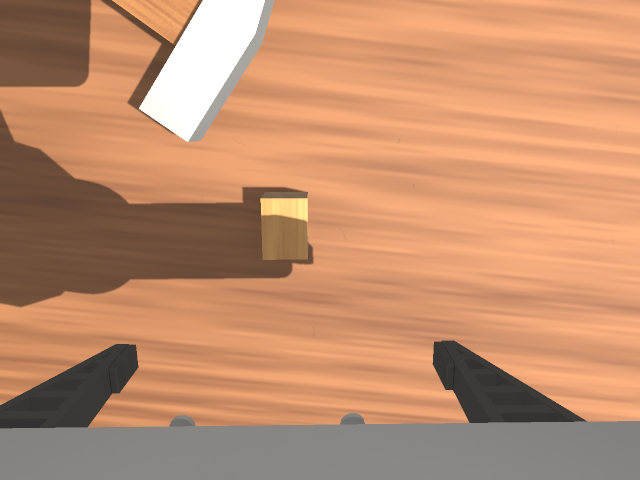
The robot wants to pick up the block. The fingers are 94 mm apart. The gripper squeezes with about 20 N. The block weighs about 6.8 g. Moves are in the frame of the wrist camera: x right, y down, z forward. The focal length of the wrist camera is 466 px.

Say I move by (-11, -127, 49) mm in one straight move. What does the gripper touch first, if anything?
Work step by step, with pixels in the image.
Path of the gripper's tip: (285, 354) to (268, 26)
Height above the table: 86 mm to 8 mm
After 110 mm, a finger hits the hammer at (154, 87).
Answer: The hammer

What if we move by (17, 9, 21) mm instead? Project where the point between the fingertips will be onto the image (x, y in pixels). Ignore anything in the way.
(336, 365)

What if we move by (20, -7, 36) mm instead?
(342, 313)

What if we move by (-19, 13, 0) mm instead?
(224, 394)

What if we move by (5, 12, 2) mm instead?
(300, 390)
